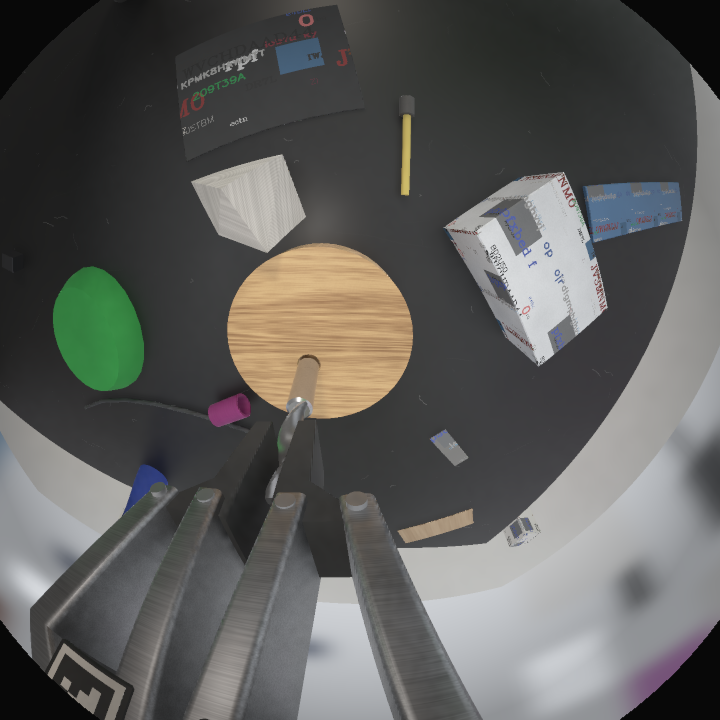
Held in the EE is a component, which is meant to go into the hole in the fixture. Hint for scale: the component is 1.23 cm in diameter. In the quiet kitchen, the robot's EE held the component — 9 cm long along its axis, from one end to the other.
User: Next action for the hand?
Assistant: It's lined up and straight, so push it straight in.
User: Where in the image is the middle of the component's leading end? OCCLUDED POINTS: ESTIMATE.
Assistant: (308, 366)
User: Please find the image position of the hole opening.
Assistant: (308, 364)
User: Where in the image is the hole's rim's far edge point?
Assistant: (306, 373)
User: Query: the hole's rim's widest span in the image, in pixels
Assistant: 22 px
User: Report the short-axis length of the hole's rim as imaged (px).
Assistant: 19 px
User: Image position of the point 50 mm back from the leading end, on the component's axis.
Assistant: (296, 424)
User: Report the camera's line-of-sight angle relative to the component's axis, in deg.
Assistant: 30.2 deg
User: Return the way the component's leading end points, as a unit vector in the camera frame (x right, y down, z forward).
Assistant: [-0.05, -0.47, 0.88]
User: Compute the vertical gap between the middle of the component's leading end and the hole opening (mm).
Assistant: 2 mm
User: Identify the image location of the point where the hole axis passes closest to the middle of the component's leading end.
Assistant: (308, 366)
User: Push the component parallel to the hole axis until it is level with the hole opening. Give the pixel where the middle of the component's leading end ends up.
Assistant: (308, 364)
